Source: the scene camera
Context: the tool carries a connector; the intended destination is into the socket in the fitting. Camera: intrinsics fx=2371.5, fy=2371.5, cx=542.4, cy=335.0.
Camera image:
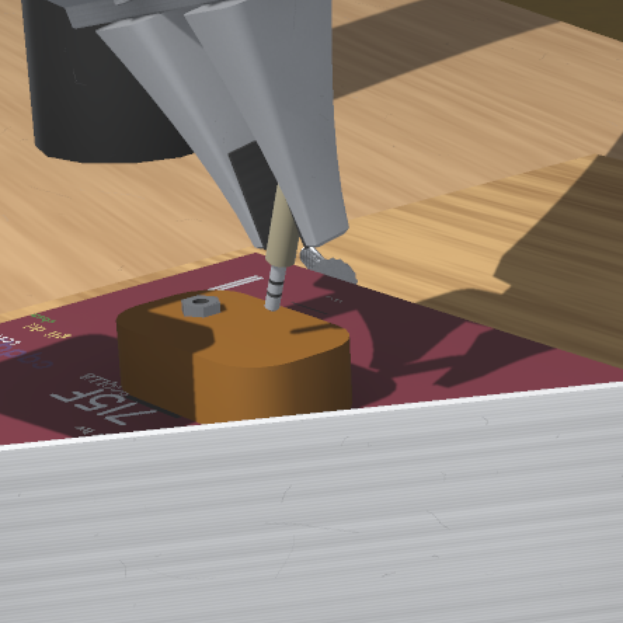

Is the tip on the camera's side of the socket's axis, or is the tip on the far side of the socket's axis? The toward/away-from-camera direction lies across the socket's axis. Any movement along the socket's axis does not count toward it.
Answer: Camera's side
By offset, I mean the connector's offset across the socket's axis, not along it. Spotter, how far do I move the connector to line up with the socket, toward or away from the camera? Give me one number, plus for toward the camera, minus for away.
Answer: -24.5 mm
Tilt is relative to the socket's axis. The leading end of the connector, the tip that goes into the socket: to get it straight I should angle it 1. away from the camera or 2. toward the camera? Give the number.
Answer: 2
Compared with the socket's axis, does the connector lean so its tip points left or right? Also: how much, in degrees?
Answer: 10.3 deg left
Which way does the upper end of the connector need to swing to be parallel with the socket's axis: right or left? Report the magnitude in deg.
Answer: 10.3 deg left
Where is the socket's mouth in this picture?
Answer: [200, 301]
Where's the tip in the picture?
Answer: [271, 308]
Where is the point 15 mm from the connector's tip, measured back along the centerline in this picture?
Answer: [280, 255]
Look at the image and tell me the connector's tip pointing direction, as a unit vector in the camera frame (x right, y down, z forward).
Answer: [-0.20, 0.81, 0.55]
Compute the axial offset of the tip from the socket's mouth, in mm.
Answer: 5.3
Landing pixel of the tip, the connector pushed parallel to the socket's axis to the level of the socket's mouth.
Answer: [272, 329]
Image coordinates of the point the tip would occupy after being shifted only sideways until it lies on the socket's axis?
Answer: [199, 280]
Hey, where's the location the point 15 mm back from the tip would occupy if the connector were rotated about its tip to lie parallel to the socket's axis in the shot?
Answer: [268, 247]
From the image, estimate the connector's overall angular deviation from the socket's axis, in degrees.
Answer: 19.8
